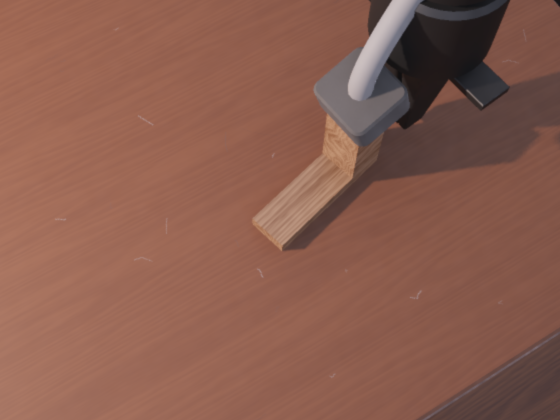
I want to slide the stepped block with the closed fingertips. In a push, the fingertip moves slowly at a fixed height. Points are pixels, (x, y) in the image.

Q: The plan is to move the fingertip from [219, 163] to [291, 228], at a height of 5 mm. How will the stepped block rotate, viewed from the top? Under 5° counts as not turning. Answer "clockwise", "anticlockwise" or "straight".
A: anticlockwise
